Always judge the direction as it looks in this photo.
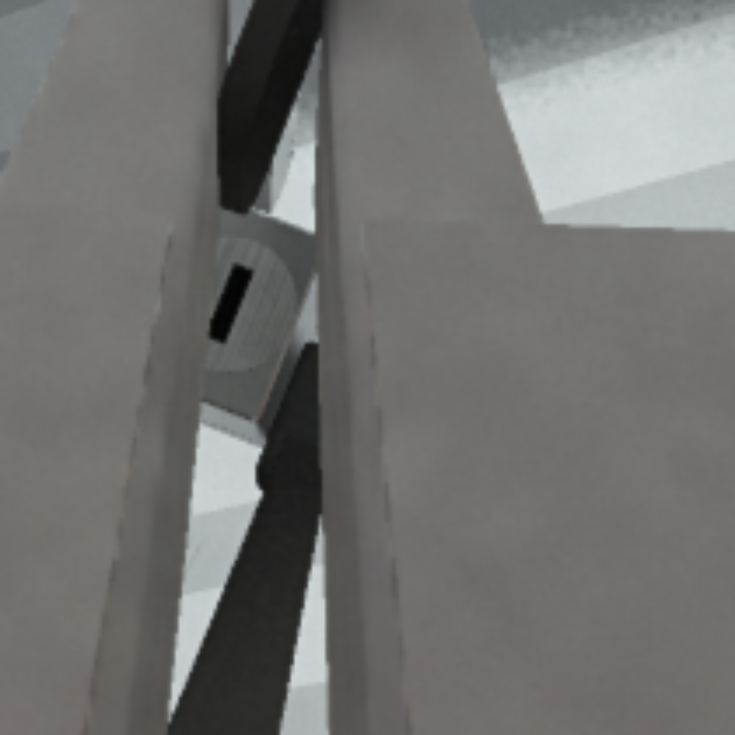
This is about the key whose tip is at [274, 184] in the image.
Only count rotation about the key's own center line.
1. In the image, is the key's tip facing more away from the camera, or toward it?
Away
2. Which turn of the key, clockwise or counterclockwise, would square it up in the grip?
Counterclockwise
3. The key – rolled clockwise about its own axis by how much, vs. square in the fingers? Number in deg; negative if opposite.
+17.9
